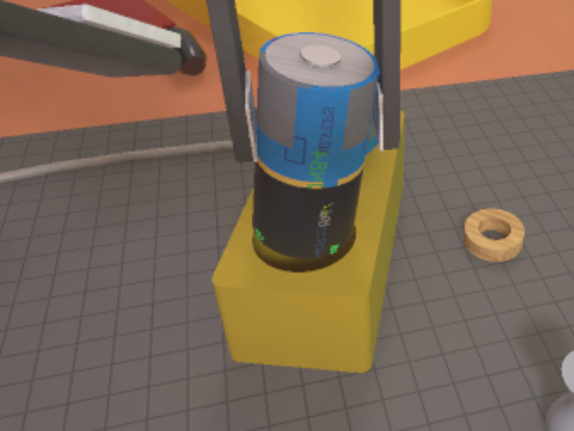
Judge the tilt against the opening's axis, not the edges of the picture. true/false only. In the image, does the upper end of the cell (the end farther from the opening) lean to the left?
false
